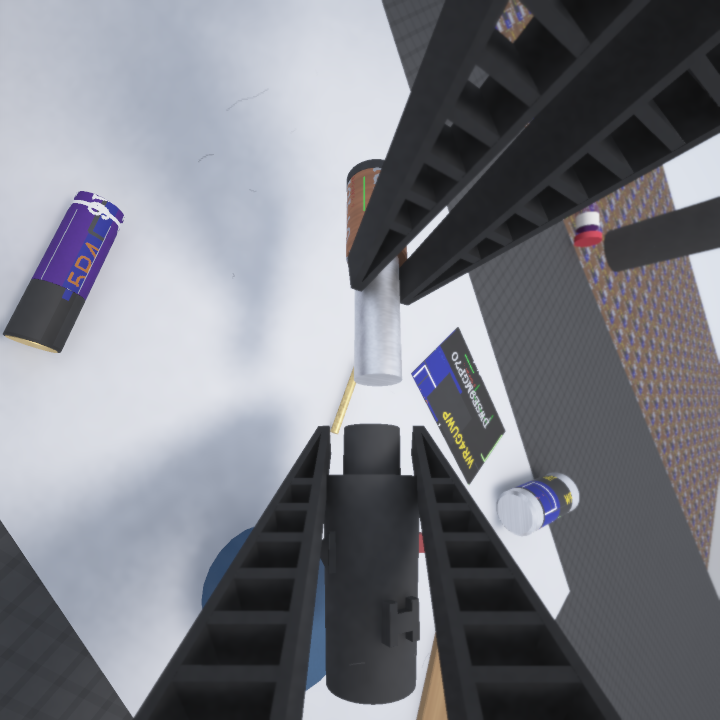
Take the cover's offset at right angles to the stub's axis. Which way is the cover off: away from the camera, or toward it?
away
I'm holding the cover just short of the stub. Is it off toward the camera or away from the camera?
It's off away from the camera.
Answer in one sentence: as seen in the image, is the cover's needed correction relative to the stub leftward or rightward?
Its needed correction is rightward.
